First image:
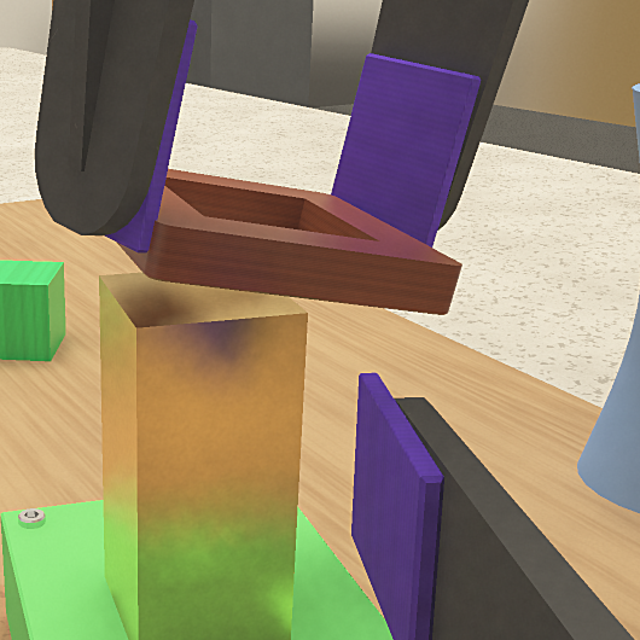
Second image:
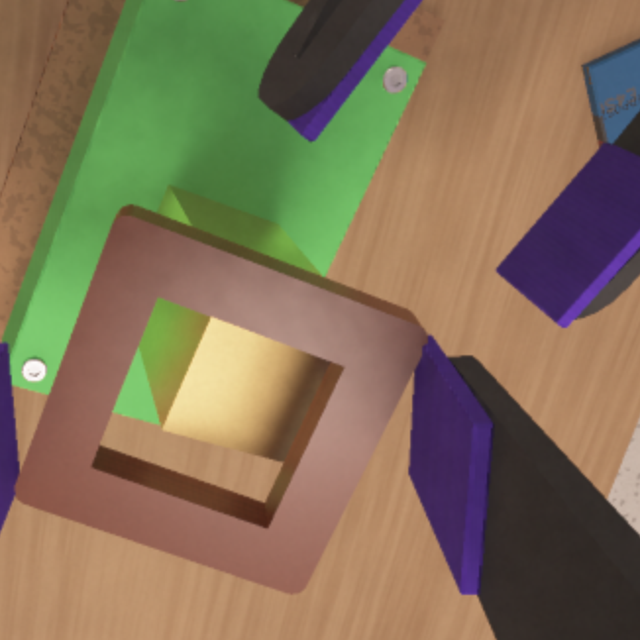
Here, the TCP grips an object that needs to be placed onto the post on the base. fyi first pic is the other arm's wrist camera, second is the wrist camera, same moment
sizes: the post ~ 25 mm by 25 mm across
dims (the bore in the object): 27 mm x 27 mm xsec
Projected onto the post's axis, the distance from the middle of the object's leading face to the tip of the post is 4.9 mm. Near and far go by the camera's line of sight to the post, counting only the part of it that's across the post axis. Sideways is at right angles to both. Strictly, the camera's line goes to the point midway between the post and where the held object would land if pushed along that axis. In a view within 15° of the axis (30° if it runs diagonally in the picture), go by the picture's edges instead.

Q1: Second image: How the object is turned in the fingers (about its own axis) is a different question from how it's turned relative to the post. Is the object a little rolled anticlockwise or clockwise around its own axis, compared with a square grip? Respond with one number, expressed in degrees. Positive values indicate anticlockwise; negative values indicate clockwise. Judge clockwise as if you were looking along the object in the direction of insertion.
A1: -23

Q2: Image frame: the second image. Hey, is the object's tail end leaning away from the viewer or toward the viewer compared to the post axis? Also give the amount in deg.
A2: toward, 9 degrees

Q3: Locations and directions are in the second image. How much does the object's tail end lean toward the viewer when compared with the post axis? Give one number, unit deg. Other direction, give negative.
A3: 9

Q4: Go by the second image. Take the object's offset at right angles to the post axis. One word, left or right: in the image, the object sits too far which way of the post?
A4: left

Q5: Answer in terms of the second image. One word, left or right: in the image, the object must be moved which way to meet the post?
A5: right

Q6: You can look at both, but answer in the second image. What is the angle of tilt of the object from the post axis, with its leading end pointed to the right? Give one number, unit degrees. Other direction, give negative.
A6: 8

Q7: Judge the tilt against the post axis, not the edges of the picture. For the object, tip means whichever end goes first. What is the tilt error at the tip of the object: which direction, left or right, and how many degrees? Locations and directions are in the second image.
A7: Right, 8°

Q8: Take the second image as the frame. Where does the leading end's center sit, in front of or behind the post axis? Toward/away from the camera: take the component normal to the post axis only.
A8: in front
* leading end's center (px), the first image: (248, 253)
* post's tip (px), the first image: (197, 293)
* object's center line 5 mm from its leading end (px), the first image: (256, 221)
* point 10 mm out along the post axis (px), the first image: (198, 228)
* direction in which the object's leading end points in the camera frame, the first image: [-0.19, 0.94, 0.30]
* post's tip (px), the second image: (267, 381)
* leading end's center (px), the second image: (214, 396)
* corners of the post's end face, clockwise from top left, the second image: (225, 285), (372, 333), (304, 468), (161, 430)
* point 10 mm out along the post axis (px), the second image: (284, 414)
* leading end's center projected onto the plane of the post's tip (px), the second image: (208, 381)
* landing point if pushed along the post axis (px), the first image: (247, 283)

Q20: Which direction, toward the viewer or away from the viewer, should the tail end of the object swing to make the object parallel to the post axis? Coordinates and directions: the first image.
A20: toward
